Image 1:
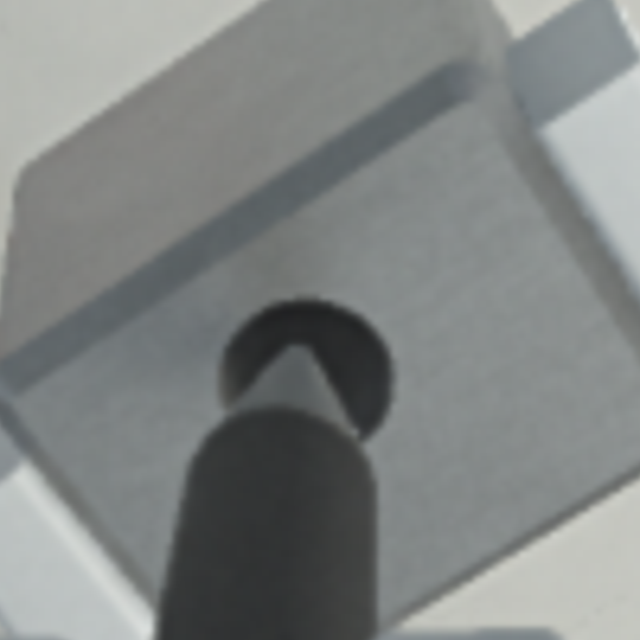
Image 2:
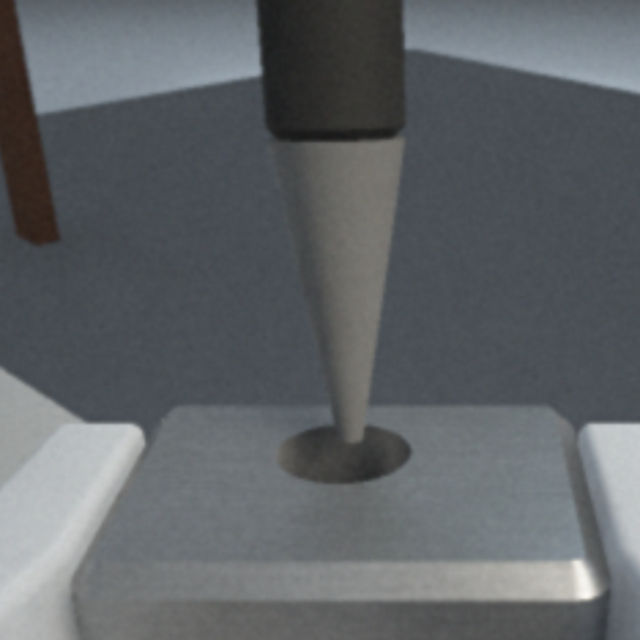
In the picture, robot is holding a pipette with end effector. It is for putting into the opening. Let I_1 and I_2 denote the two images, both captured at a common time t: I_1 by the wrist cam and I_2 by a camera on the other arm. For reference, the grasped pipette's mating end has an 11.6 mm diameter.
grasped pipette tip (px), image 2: (350, 439)
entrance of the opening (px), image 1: (306, 383)

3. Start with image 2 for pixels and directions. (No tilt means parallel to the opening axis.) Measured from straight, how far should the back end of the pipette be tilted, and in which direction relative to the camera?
7°, toward the camera

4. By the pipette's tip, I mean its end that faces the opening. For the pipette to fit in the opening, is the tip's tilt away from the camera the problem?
No
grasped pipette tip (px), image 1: (296, 360)

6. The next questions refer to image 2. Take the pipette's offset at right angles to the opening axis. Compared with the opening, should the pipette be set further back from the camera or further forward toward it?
Further forward
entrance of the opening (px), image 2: (343, 452)
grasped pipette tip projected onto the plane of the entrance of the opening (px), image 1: (296, 358)
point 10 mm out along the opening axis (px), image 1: (313, 443)
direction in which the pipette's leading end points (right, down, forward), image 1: [-0.02, -0.49, 0.87]
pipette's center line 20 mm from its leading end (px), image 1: (285, 458)
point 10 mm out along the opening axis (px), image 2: (338, 350)
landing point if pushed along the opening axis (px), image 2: (350, 443)
